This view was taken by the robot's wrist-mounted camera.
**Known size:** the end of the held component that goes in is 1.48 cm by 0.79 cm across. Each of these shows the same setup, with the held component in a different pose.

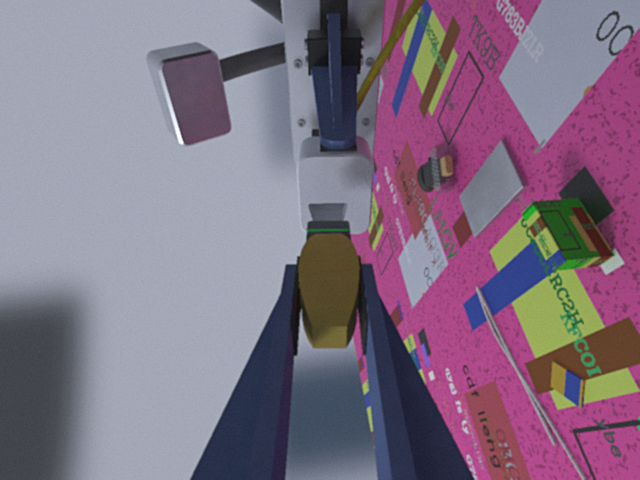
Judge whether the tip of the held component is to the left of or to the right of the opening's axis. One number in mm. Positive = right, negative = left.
0.0
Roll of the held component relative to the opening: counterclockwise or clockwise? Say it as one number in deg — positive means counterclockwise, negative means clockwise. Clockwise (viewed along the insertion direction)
0
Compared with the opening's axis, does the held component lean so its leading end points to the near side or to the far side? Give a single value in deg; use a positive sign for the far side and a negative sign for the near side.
0
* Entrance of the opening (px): (328, 212)
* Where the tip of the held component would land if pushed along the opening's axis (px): (328, 212)
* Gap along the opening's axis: 11.7 mm

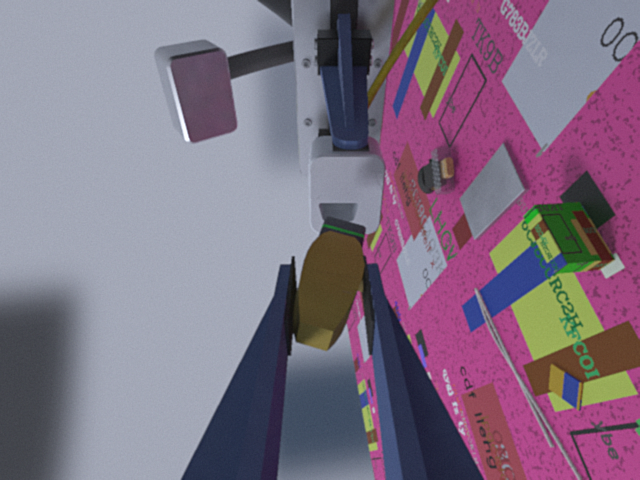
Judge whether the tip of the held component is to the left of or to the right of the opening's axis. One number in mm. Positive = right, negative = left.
1.6
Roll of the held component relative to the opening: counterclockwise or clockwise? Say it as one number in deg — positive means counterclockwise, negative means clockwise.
-11
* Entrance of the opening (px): (338, 212)
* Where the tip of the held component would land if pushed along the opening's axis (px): (342, 211)
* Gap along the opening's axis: 12.5 mm

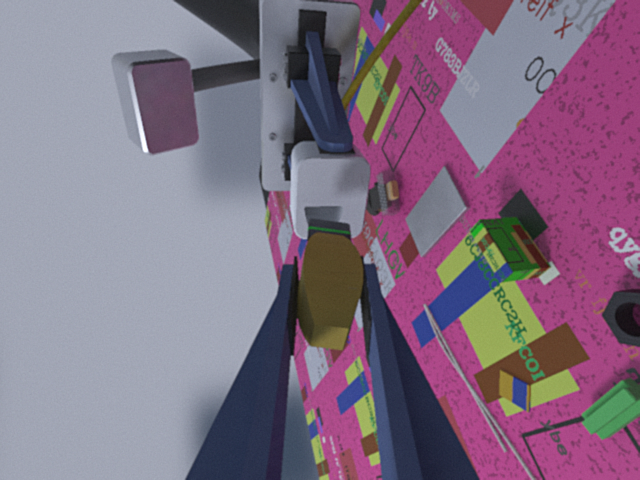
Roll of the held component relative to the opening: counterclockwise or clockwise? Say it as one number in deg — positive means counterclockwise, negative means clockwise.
-5
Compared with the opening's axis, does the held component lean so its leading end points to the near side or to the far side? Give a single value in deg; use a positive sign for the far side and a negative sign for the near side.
-2
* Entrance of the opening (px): (323, 216)
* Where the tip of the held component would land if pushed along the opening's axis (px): (323, 215)
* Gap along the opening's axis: 10.8 mm

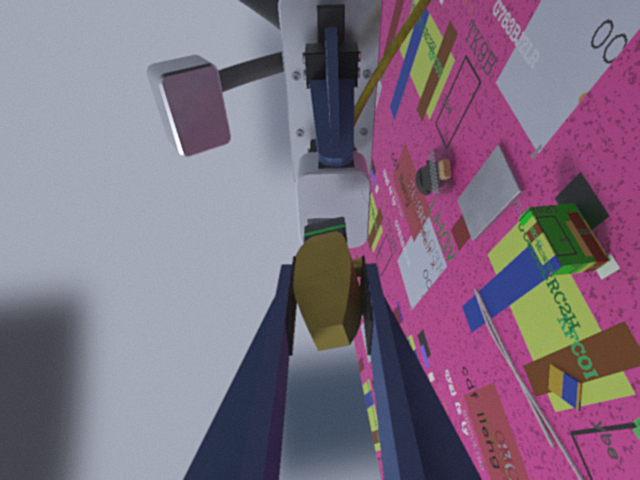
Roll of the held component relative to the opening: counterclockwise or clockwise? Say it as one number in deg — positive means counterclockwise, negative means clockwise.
14
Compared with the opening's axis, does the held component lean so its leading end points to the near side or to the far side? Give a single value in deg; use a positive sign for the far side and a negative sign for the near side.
0
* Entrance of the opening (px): (326, 226)
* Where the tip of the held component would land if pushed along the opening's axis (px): (326, 212)
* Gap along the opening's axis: 11.3 mm

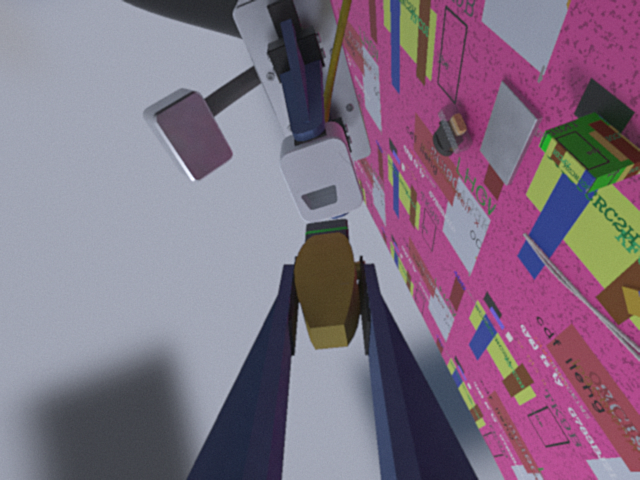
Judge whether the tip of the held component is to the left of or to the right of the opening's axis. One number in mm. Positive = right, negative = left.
1.6
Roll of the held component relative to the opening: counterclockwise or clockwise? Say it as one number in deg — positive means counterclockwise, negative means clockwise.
-10
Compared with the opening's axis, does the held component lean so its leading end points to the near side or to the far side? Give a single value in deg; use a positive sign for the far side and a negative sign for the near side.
-1
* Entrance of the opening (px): (321, 198)
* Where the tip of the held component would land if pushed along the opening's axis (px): (324, 197)
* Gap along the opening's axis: 24.6 mm

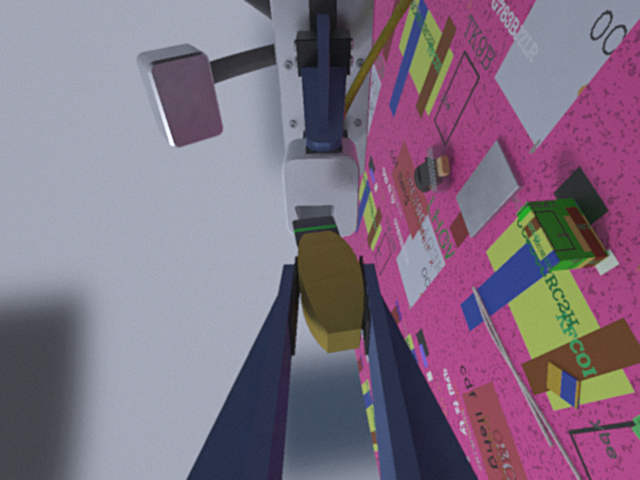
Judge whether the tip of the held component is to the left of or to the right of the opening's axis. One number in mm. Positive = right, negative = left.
-0.5
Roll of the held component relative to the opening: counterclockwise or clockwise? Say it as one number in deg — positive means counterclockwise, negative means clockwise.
0
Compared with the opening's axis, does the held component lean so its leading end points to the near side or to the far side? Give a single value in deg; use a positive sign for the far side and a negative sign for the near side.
-4
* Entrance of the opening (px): (314, 214)
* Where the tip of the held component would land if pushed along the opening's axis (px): (313, 210)
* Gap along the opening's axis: 11.0 mm

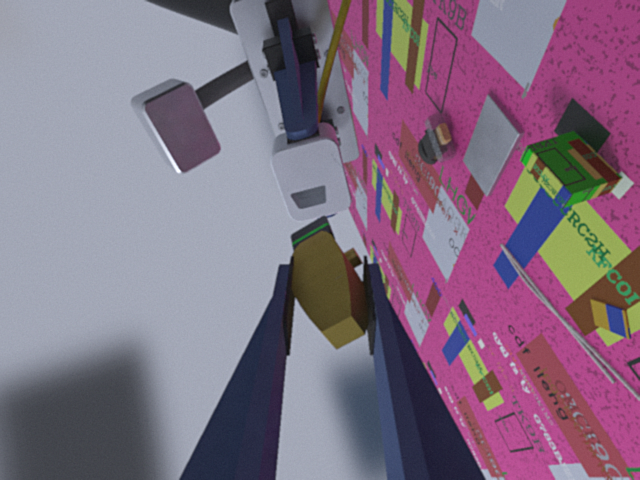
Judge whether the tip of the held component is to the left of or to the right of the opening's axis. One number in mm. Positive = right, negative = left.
0.0
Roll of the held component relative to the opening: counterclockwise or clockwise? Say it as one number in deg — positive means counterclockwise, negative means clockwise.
14
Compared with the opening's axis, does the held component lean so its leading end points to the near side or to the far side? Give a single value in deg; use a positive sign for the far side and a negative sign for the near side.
1
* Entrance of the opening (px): (310, 197)
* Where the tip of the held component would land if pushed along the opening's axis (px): (310, 198)
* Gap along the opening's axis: 25.9 mm

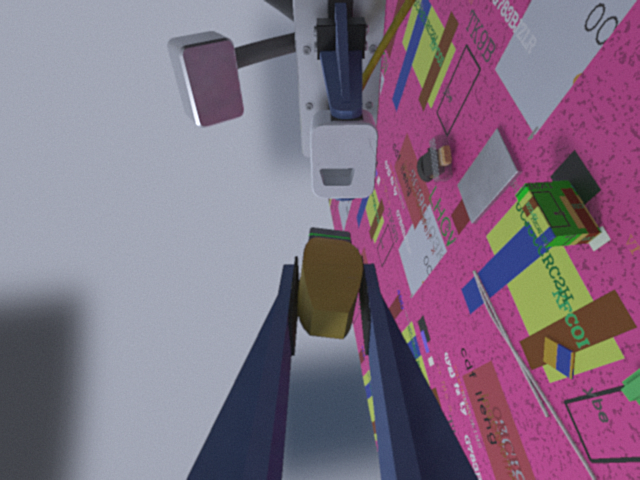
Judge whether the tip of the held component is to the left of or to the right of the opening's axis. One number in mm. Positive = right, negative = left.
-4.1
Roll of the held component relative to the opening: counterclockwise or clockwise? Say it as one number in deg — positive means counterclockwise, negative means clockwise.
-8
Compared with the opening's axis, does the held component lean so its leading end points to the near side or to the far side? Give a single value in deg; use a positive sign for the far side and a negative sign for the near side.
9
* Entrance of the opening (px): (337, 177)
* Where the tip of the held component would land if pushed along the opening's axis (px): (328, 191)
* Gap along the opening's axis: 36.0 mm
